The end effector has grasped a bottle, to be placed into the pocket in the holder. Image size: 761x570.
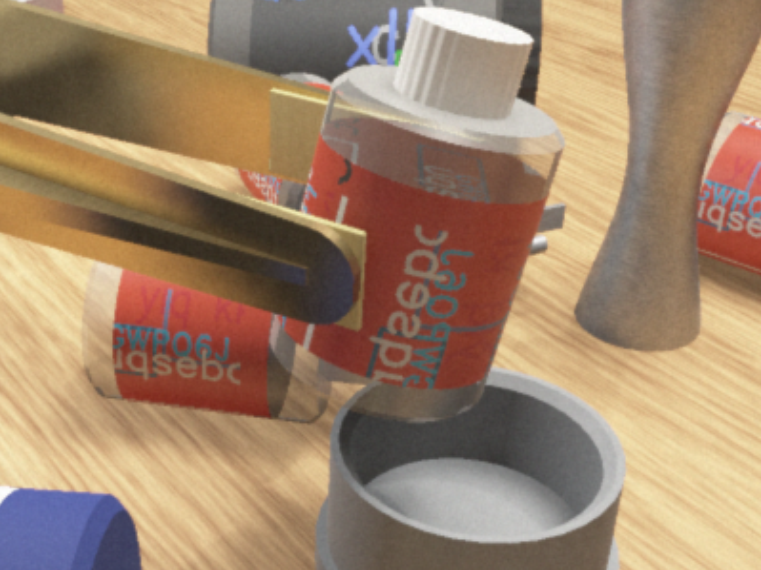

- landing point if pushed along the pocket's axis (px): (370, 417)
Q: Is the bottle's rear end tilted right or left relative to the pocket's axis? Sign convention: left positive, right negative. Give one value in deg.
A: -11
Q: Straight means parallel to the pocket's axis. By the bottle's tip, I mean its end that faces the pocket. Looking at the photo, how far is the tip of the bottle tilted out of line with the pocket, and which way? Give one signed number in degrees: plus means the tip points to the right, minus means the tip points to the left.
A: -11°
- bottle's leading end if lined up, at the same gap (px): (481, 396)
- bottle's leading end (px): (373, 370)
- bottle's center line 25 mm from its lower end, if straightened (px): (380, 244)
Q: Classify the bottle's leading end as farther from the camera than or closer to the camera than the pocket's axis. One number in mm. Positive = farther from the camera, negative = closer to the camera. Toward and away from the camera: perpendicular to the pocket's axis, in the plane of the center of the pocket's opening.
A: +4.8
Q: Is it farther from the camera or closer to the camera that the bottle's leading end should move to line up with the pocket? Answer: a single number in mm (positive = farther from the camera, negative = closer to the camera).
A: -4.8
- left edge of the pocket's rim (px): (350, 431)
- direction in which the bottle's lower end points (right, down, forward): [-0.21, 0.89, 0.41]
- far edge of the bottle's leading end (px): (377, 331)
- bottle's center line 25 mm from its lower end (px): (410, 240)
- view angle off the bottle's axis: 65°
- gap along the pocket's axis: 10.2 mm
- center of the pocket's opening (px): (476, 444)
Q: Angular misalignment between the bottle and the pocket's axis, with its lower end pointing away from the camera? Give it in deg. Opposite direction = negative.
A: -8
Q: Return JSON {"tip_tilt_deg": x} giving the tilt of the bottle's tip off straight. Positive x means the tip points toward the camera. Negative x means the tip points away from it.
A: {"tip_tilt_deg": 8}
